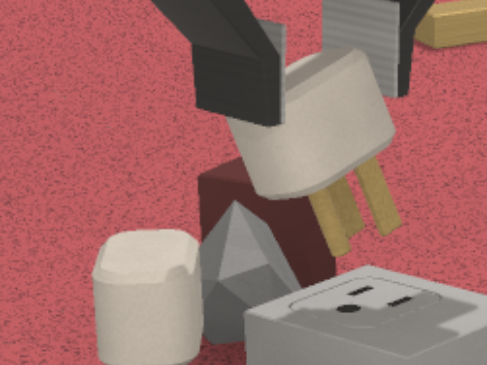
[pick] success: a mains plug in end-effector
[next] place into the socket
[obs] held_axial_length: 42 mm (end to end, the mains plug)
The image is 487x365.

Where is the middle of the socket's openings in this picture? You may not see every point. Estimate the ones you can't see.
(365, 301)
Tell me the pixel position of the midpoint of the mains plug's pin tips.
(359, 242)
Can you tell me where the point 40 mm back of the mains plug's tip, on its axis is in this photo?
(296, 85)
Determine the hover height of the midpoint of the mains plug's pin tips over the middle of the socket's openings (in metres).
0.0158 m
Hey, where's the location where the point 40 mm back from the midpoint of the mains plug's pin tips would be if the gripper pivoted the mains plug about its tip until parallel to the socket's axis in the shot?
(351, 74)
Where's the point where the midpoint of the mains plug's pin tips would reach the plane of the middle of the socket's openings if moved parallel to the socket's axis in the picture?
(361, 306)
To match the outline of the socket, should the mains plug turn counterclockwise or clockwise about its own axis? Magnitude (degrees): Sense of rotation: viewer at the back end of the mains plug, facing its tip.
Counterclockwise, 1°
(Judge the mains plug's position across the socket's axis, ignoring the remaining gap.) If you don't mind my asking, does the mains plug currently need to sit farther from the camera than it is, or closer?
farther
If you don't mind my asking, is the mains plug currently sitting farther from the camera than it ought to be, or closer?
closer
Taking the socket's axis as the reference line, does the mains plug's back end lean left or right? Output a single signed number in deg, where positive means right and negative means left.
-19
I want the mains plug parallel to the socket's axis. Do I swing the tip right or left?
Left
